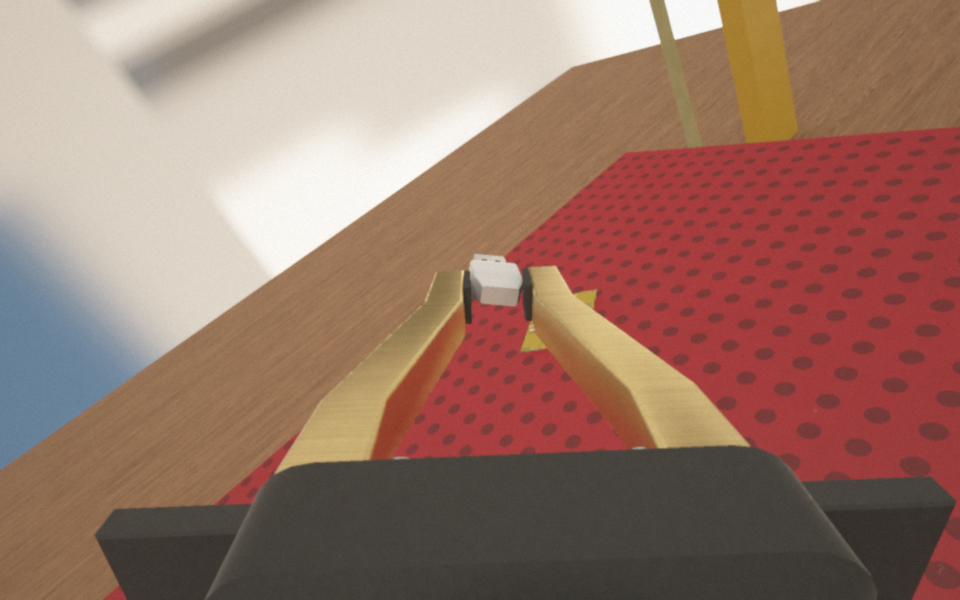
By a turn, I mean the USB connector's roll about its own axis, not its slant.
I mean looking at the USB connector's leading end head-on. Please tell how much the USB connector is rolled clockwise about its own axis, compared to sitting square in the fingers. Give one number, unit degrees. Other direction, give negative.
-11
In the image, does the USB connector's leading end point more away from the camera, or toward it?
Away
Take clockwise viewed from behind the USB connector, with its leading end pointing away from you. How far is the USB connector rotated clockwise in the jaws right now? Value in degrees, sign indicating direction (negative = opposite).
11
